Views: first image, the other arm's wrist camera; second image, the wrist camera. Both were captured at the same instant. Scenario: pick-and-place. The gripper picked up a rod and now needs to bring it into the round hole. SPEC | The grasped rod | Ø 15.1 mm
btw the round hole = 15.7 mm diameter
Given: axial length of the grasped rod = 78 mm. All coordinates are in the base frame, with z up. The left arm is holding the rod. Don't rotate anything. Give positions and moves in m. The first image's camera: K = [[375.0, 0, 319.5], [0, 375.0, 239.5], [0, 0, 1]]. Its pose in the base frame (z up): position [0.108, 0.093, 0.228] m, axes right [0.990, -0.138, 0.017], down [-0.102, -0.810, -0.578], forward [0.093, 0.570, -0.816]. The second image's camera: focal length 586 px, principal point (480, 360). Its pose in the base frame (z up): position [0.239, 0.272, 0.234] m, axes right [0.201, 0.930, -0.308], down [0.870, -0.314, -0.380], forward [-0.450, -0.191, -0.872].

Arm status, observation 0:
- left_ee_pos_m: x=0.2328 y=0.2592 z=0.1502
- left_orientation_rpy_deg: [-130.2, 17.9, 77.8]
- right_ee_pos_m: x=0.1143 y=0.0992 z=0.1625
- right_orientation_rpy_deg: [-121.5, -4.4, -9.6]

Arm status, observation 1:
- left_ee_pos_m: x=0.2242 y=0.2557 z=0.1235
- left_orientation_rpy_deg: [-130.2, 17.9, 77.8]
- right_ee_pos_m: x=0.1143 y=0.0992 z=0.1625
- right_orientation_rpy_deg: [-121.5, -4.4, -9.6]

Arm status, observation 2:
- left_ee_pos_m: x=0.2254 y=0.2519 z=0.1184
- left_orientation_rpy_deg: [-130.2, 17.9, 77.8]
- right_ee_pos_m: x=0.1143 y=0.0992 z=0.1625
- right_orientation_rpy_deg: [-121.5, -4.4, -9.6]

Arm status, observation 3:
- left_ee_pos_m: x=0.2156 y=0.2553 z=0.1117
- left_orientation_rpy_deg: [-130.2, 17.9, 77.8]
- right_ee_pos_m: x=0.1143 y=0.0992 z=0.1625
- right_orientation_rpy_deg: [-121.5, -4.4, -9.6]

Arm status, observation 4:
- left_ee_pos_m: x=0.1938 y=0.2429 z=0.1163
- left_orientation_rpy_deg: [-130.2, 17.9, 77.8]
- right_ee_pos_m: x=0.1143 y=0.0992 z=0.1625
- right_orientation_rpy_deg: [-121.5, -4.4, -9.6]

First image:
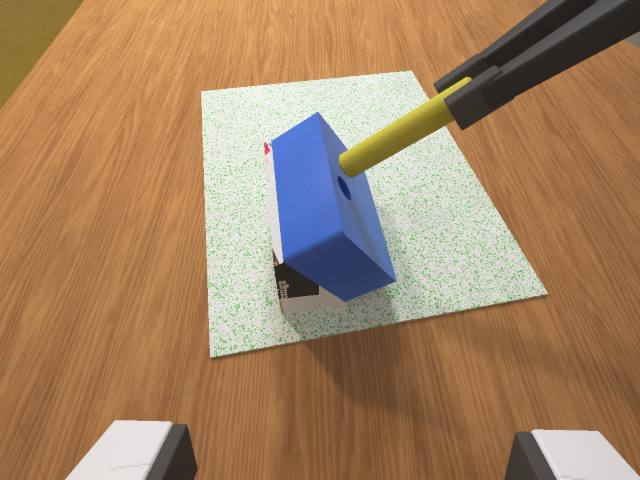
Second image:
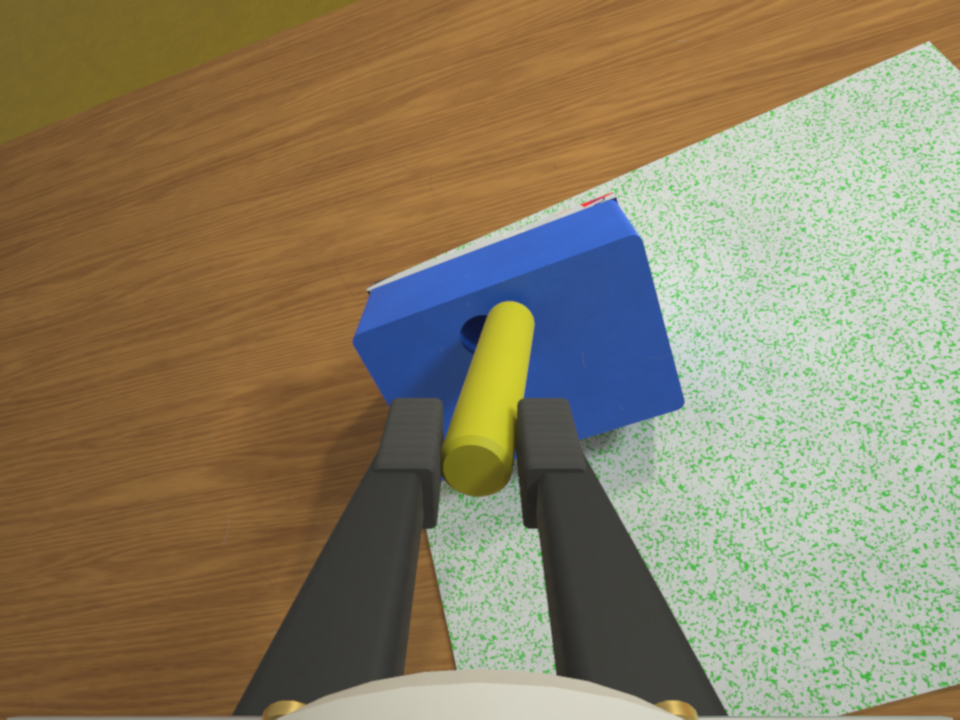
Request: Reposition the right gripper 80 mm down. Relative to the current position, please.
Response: x=0.0000 y=0.0000 z=-0.0800
